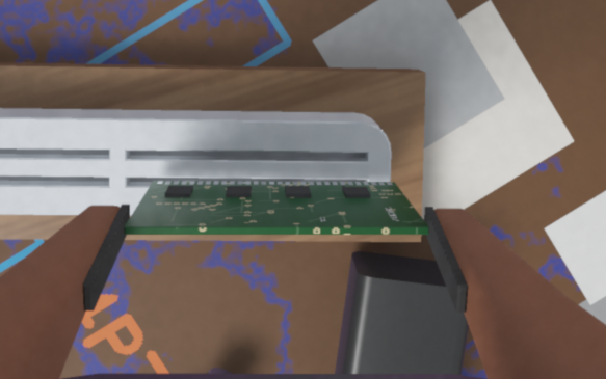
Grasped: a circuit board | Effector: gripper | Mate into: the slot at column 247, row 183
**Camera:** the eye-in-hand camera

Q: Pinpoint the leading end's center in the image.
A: (274, 184)

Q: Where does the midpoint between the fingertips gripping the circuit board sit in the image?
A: (278, 216)

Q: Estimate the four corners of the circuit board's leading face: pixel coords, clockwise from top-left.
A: (157, 180), (390, 181), (390, 187), (157, 186)

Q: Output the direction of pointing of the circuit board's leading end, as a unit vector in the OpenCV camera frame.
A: [-0.06, -0.07, 1.00]

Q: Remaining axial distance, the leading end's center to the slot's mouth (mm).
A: Can't tell exactly when looking along the axis: roughly 0 to 15 mm. A look from the side would settle it.

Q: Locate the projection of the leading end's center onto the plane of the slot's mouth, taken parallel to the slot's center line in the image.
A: (274, 181)

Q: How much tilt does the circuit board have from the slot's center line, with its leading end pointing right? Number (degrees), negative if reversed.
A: -1

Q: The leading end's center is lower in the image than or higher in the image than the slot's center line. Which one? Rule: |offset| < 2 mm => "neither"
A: neither
